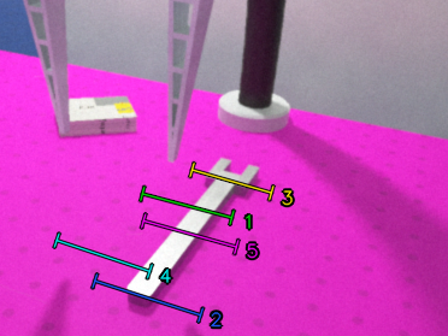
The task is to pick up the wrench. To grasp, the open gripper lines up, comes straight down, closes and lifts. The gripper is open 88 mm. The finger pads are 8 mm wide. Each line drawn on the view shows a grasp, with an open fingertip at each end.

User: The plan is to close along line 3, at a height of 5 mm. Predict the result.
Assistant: It swings in the fingers, since they grip too far from its center of mass.
